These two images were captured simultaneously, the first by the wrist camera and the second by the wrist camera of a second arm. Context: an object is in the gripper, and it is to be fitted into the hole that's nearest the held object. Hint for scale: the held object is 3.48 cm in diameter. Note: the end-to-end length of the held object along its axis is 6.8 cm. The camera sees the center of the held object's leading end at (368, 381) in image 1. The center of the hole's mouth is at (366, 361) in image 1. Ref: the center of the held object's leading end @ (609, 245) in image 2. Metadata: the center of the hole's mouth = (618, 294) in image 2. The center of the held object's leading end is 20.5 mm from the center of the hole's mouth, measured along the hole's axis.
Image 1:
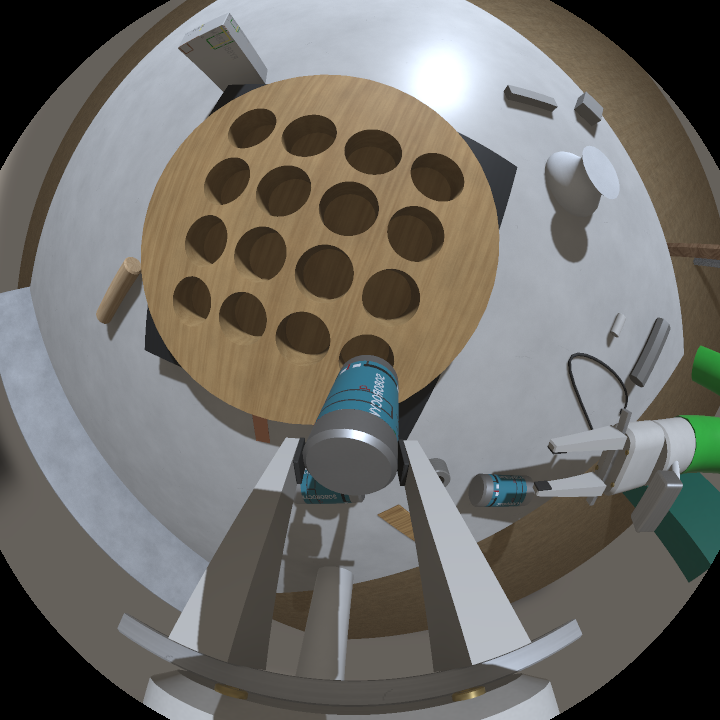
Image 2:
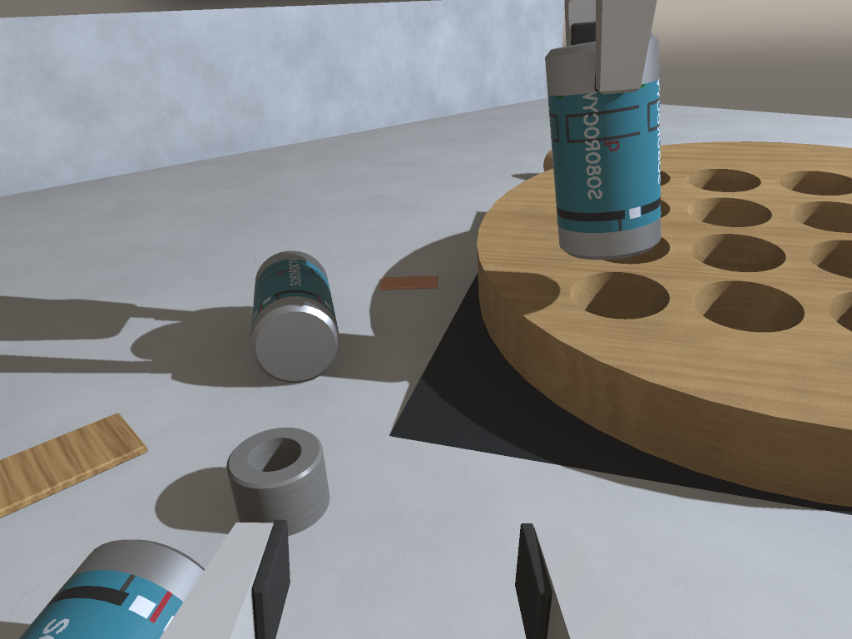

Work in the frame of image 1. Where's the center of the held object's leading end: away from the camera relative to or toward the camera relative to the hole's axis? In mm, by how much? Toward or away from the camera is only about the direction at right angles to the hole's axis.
away, 5.1 mm

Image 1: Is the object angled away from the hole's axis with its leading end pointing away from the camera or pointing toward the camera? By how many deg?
toward, 3°

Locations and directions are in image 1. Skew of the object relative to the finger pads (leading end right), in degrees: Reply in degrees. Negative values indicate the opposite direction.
9

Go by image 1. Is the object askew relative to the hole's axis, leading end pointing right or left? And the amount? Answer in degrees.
right, 9°

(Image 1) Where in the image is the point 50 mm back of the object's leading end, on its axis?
(355, 438)

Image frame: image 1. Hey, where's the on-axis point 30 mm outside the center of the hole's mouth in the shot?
(368, 380)

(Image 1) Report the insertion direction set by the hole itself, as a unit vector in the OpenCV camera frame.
[-0.02, -0.32, 0.95]

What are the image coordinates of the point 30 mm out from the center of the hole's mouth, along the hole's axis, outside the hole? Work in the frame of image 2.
(625, 219)

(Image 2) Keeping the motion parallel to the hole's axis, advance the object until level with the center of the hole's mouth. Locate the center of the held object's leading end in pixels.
(605, 295)

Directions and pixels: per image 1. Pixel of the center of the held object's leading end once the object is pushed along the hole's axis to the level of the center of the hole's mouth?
(366, 369)
